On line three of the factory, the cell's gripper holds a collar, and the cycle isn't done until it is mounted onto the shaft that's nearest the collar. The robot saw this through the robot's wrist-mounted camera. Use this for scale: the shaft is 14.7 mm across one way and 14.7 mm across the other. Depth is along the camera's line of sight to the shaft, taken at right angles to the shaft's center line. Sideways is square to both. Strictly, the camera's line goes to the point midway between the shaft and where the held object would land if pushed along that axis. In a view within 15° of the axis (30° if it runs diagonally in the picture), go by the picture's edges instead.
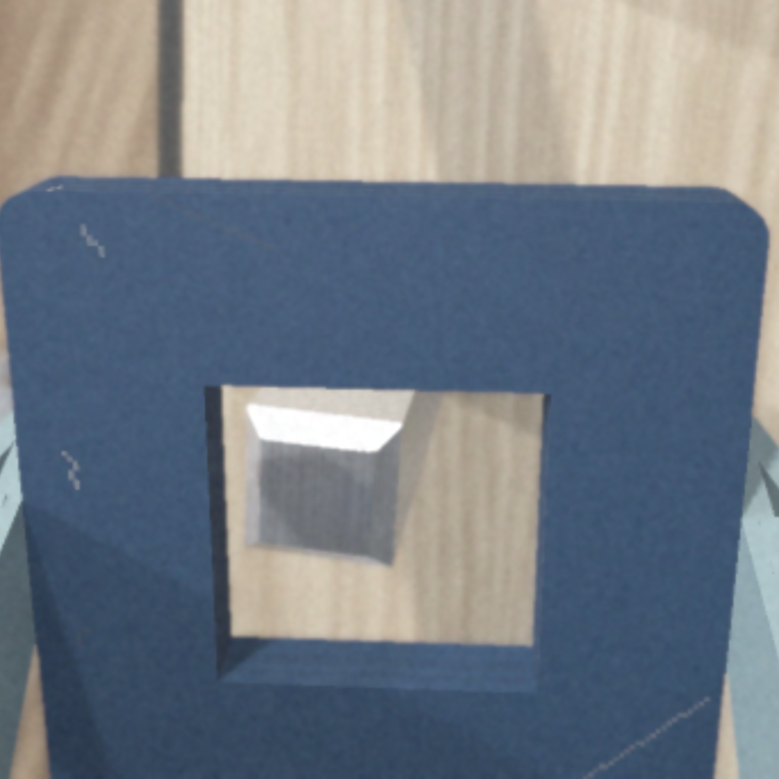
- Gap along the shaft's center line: 10.2 mm
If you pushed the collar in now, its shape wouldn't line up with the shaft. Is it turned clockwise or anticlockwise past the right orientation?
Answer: It's turned anticlockwise past it.
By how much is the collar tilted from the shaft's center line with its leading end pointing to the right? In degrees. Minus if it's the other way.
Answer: -7
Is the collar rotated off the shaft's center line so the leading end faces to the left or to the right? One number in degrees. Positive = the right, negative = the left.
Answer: -7
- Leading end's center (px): [381, 505]
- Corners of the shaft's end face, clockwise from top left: [261, 437], [375, 451], [369, 557], [258, 542]
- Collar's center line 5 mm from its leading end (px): [377, 540]
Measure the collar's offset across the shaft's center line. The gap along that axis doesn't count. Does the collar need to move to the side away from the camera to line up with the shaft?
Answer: Yes
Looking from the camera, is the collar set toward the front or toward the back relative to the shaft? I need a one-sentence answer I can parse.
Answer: It is set toward the front.
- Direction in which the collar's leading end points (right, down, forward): [0.04, -0.24, 0.97]
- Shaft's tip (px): [315, 497]
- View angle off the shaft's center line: 31°
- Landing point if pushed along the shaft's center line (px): [401, 449]
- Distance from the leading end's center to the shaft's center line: 9.6 mm
